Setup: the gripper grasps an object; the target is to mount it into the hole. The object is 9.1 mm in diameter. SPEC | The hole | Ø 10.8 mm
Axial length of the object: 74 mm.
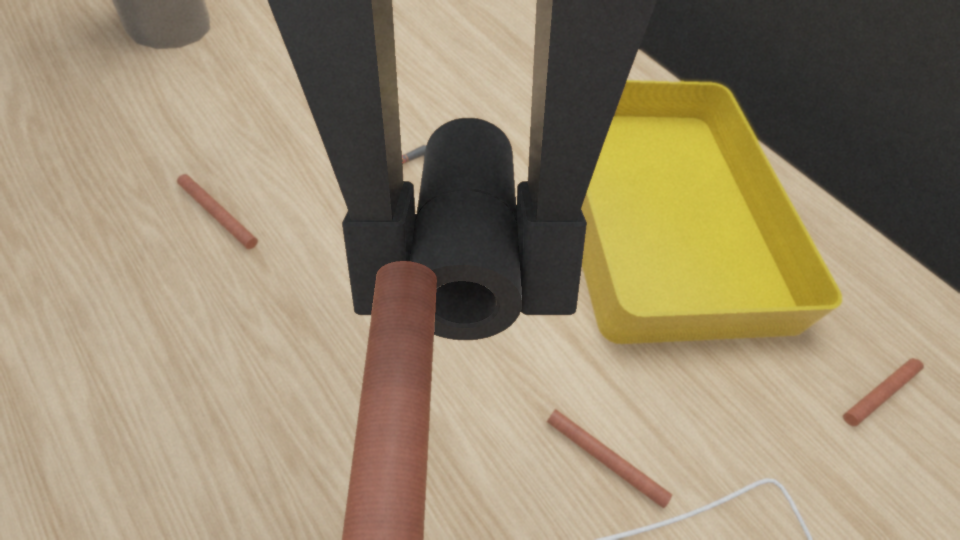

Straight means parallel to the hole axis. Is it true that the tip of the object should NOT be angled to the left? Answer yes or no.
yes
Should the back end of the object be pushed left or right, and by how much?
Left, 1.7°
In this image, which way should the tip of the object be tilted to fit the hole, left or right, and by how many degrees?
Right, 1.7 degrees
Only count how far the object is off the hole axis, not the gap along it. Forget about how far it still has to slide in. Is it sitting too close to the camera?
Yes
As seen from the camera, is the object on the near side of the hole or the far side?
near
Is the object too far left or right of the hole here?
left
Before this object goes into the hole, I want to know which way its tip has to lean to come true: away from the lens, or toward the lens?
Away from the lens
